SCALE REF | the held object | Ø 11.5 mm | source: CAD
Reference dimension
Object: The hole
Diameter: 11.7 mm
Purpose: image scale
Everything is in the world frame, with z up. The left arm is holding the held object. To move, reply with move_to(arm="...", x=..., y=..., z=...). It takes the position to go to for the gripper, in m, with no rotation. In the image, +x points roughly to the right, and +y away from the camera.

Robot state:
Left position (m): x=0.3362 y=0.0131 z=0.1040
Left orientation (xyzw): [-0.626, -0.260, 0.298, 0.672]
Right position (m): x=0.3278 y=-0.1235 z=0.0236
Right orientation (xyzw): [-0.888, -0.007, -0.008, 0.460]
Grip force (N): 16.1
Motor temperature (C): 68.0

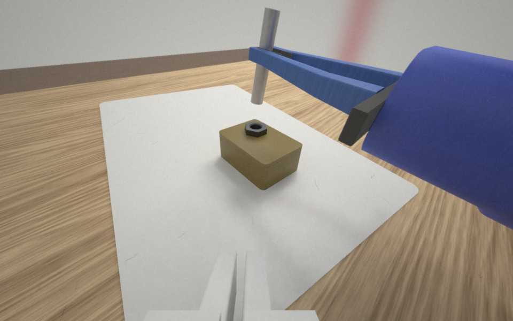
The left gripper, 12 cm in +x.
move_to(arm="left", x=0.4562, y=0.0131, z=0.1040)
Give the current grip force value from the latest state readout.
16.1 N
